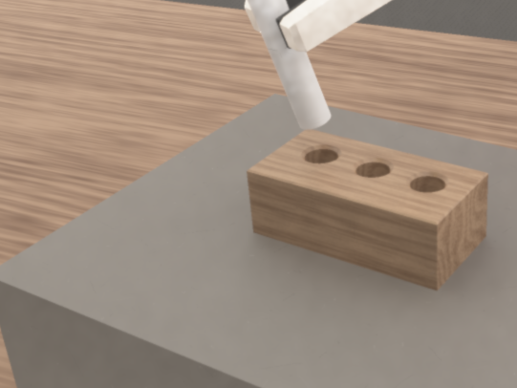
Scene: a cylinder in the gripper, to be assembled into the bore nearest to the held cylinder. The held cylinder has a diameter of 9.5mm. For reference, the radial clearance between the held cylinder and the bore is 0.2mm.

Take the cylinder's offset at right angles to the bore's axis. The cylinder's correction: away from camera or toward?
Toward the camera.

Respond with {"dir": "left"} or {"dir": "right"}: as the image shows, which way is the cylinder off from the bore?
{"dir": "left"}

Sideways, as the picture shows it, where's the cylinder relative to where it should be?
Too far left

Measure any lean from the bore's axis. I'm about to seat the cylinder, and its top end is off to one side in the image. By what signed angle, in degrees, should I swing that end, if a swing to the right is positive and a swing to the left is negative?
16°
